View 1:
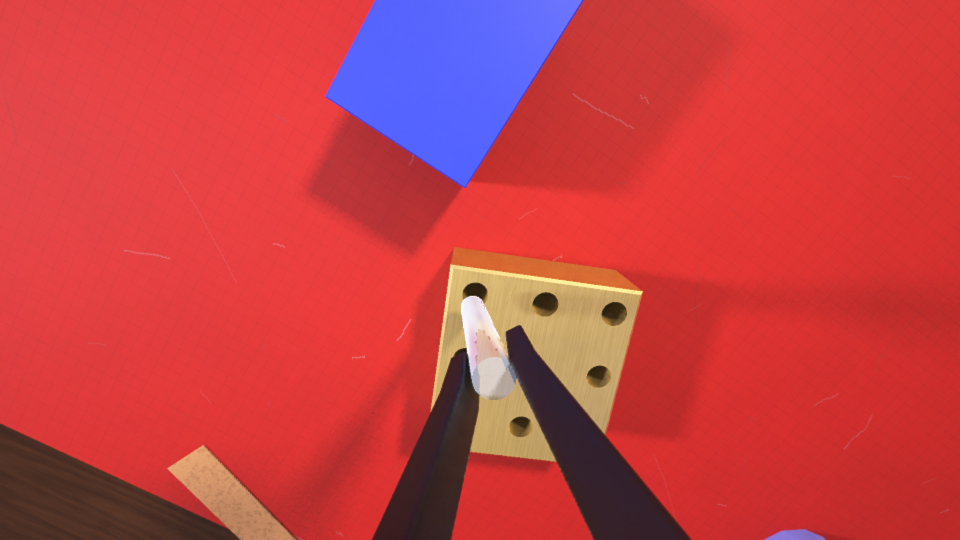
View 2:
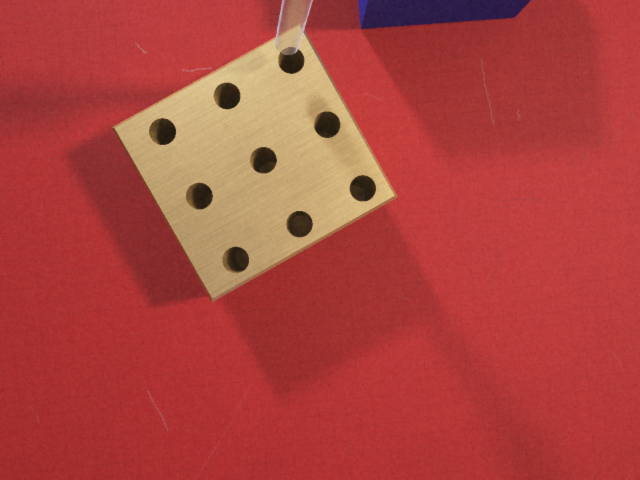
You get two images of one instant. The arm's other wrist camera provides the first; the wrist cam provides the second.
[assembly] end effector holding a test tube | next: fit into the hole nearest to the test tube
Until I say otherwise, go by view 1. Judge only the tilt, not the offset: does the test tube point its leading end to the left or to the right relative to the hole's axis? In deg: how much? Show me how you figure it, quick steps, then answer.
Leading end at (472, 307)
50 mm back along its center line: (480, 334)
If it were straight, that would be at (472, 356)
The difference has a component of 8.4 px to the right
At about 2.87 px/mm, that's 8.4 / 2.87 = 2.9 mm
Its rear end leans asin(2.9 / 50) = 3° that way, so its leading end points to the left
Answer: Left, 3 deg
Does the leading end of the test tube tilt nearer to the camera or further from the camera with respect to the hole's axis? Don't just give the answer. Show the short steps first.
If it were straight, the test tube would be seen about 20° from end-on
It's seen about 11° from end-on
Its rear end leans 20 - 11 = 9° nearer to the camera, so its leading end points further from the camera
Answer: Further
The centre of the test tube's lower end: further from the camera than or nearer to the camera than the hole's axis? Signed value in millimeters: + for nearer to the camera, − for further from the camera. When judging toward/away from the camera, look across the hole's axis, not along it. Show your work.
View 1: leading end at (472, 307), hole at (475, 294)
View 2: leading end at (287, 44), hole at (291, 60)
Let g be the gap along the axis, d the offset away from view 1's camera, and s the offset to the right in view 1
s ≈ -1.4 mm
In view 1 it looks 5.7 mm out along the axis: 0.31 g + 0.95 d + 0.01 s = 5.7
In view 2 it looks 6.9 mm out along the axis: 0.37 g - 0.52 d - 0.77 s = 6.9
Solving: g = 16.6 mm, d = 0.6 mm
Answer: -0.6
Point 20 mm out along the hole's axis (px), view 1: (475, 308)
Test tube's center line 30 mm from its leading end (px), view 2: (296, 6)
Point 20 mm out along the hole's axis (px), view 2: (289, 42)
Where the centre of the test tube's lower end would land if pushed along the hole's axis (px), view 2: (288, 58)
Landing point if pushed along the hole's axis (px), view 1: (472, 296)
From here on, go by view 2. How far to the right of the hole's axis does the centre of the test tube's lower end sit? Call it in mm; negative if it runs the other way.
-1.3
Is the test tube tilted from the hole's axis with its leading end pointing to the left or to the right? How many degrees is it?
Left, 9 deg
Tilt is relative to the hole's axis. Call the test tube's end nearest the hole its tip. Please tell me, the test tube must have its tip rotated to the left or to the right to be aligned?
To the right.
